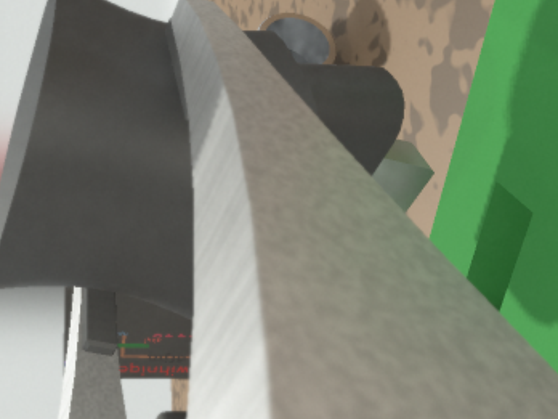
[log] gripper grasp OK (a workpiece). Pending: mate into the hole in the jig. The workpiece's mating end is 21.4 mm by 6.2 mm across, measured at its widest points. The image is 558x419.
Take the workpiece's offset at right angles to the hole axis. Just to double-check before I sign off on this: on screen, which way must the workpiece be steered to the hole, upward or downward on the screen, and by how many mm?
Downward, 7.6 mm
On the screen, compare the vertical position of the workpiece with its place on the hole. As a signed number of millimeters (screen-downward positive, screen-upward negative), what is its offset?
-7.6 mm
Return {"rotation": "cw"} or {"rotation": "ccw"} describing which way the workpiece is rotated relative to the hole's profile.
{"rotation": "cw"}
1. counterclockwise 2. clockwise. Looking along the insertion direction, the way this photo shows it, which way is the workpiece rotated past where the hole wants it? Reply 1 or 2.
2
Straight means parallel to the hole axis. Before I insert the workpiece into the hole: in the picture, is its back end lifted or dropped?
Lifted
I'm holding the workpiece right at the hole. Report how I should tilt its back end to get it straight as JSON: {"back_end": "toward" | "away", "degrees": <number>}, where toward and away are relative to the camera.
{"back_end": "away", "degrees": 10}
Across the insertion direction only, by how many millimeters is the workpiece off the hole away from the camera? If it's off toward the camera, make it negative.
+4.7 mm
